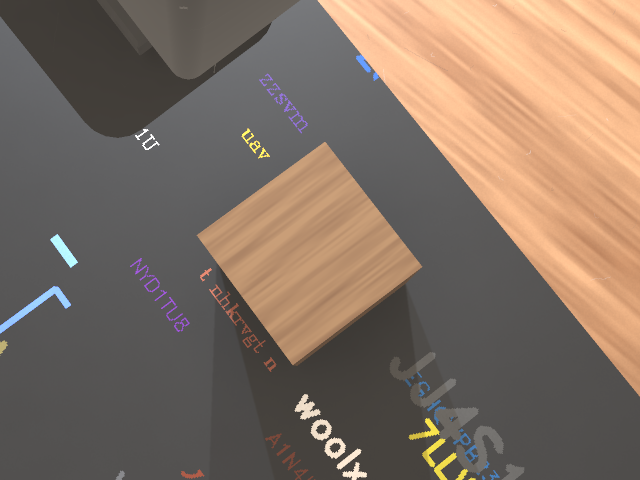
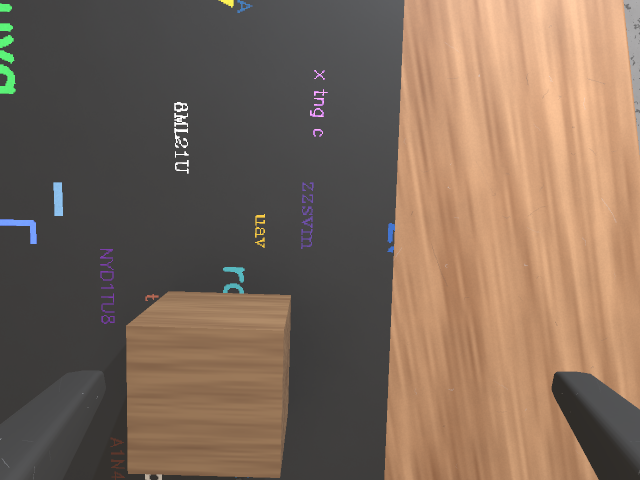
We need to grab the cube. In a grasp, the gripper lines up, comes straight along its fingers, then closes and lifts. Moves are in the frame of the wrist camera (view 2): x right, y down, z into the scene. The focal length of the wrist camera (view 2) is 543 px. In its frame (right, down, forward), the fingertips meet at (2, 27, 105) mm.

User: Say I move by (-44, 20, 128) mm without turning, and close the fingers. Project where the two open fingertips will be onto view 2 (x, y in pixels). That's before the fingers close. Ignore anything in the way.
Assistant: (121, 350) and (324, 351)

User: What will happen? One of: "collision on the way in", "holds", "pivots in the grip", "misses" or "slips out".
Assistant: holds

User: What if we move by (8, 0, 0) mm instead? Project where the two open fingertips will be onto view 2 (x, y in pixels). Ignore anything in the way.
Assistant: (145, 380) and (593, 381)

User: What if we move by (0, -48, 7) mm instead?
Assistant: (118, 138) and (538, 140)
